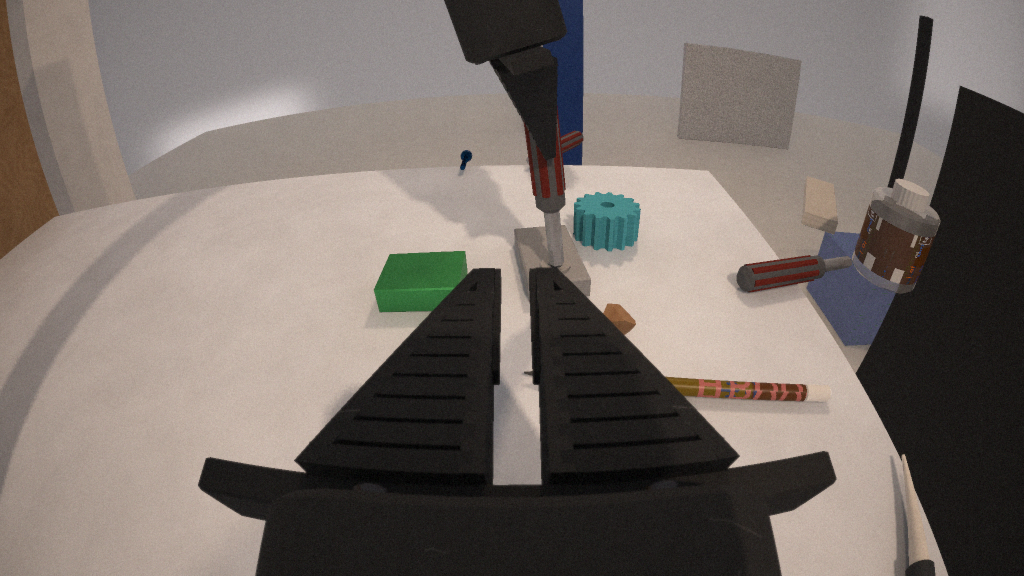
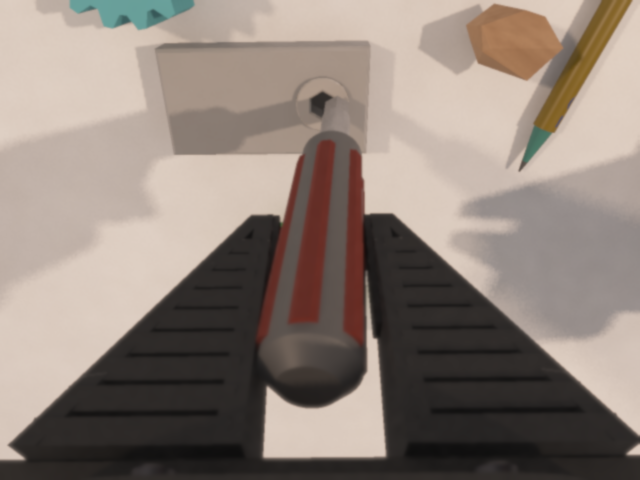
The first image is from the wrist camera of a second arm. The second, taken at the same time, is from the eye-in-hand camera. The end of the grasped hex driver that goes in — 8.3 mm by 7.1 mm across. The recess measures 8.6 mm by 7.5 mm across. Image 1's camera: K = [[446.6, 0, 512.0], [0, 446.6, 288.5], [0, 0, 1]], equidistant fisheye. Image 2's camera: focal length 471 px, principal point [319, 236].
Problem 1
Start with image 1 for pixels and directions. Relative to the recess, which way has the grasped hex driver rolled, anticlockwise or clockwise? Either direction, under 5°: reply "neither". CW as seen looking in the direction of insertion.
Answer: neither
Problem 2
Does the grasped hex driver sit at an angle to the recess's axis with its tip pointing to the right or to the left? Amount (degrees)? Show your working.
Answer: Tip at [556, 263]
50 mm back along its center line: [547, 176]
If it were straight, that would be at [557, 177]
The difference has a component of 10.0 px to the left
At about 2.02 px/mm, that's 10.0 / 2.02 = 5.0 mm
Its back end leans asin(5.0 / 50) = 6° that way, so its tip points to the right
Answer: right, 6°
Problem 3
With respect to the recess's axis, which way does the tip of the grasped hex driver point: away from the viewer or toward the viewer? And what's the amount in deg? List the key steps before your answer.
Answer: Tip at [556, 263]
50 mm back along its center line: [547, 176]
If it were straight, that would be at [557, 177]
The difference has a component of 1.6 px away from the viewer
At about 0.7 px/mm, that's 1.6 / 0.7 = 2.3 mm
Its back end leans asin(2.3 / 50) = 3° that way, so its tip points toward the viewer
Answer: toward, 3°
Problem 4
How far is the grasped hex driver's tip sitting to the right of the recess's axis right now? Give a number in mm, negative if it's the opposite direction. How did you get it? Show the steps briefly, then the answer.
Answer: Tip at [556, 263], recess at [555, 263]
Gap along the axis ≈ 2.6 mm
Pushed straight in, it lands at [556, 267]
Its miss has a component of 1.5 px to the right
Scale that way ≈ 1.8 px/mm
Offset = 1.5 / 1.8 = 0.8 mm
Answer: 0.8
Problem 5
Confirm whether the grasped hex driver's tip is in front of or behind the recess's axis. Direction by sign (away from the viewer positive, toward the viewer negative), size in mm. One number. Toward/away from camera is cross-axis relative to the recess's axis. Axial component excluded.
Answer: -4.5
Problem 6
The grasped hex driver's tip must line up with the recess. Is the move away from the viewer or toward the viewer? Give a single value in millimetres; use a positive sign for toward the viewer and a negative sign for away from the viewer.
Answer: -4.5
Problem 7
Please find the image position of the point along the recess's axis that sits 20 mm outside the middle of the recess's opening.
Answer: [555, 231]
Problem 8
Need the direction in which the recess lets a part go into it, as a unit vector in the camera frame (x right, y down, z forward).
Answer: [0.04, 0.82, 0.57]
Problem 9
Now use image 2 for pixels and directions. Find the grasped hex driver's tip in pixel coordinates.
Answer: [337, 108]
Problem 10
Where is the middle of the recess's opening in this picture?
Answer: [322, 105]
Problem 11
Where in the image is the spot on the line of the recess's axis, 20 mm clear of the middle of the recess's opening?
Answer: [322, 125]
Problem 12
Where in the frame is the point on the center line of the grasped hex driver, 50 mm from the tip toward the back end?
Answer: [328, 189]
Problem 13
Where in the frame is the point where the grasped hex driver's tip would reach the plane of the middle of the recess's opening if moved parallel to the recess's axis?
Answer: [337, 105]
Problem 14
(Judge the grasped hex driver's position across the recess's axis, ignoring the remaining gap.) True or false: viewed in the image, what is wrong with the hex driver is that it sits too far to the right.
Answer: True
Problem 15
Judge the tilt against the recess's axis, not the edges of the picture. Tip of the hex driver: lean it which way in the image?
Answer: Left
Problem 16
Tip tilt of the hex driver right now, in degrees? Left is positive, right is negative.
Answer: -4°
